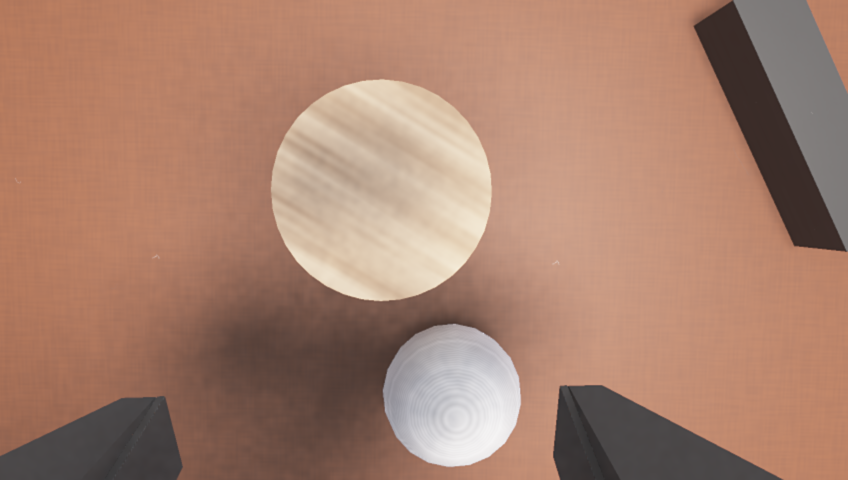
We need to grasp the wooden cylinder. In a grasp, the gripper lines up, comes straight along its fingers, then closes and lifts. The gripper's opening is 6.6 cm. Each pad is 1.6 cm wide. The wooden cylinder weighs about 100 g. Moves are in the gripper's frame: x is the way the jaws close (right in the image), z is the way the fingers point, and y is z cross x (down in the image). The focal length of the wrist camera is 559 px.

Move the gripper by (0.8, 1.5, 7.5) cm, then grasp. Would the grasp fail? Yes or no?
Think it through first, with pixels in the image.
Open fingertips: (306, 293) and (520, 287)
Their height above the table: 4.3 cm
Way in: clear.
The fingers overlap it by 1.4 cm from their tips.
They only catch its edge, so the first finger pushes it aside.
Answer: Yes

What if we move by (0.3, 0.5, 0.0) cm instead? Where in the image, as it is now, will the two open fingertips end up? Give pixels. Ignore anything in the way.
(197, 453) and (570, 443)

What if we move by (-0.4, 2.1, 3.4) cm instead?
(231, 400) and (501, 392)
